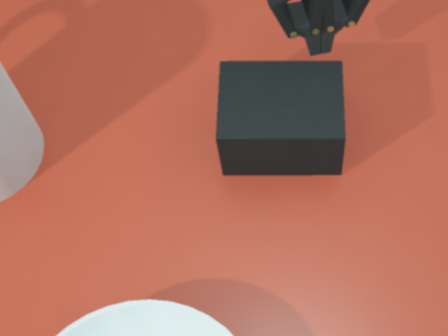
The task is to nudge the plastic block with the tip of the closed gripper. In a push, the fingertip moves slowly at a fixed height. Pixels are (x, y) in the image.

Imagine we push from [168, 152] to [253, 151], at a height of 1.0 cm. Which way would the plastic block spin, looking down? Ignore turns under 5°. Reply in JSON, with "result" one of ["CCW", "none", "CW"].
{"result": "CCW"}
